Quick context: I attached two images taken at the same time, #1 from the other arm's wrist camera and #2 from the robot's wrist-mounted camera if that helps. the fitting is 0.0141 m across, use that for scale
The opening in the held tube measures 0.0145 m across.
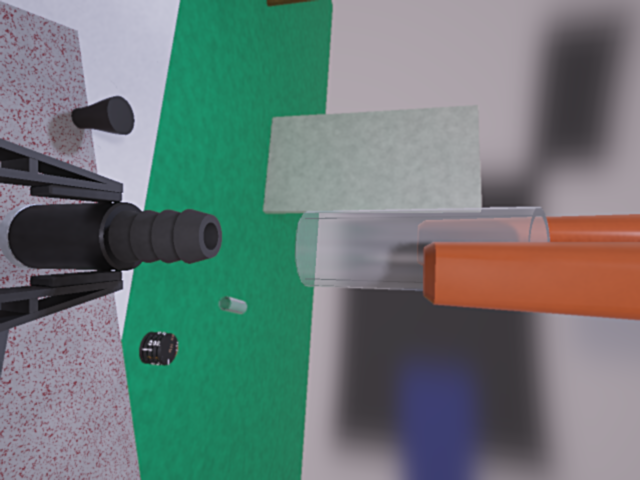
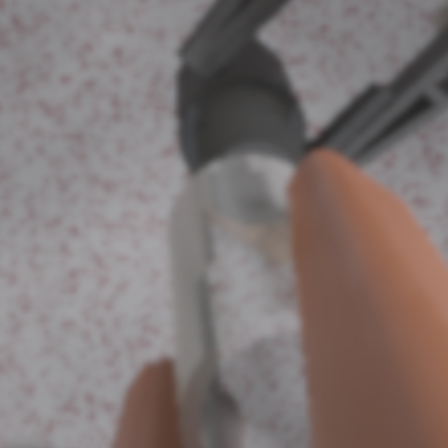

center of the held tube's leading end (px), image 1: [307, 248]
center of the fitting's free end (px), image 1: [211, 236]
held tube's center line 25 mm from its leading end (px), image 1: [415, 249]
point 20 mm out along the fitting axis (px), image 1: [285, 236]
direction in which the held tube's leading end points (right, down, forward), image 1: [-0.96, 0.00, 0.28]
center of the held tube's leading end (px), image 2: [247, 233]
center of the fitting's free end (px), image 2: [255, 184]
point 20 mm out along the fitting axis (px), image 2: [267, 232]
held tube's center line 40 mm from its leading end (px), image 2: [282, 374]
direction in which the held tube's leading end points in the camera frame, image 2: [-0.07, -0.20, 0.98]
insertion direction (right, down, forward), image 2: [-0.06, -0.21, 0.98]
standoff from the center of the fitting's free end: 25 mm
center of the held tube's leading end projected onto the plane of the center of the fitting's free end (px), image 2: [235, 171]
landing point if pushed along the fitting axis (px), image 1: [212, 248]
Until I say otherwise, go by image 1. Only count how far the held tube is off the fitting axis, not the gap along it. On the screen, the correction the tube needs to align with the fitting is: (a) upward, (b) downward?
(a) upward
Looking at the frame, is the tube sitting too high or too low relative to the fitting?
Too low
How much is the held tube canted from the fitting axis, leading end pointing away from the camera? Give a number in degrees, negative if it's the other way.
+1
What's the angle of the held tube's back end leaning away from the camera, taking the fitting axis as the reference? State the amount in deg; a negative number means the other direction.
-1
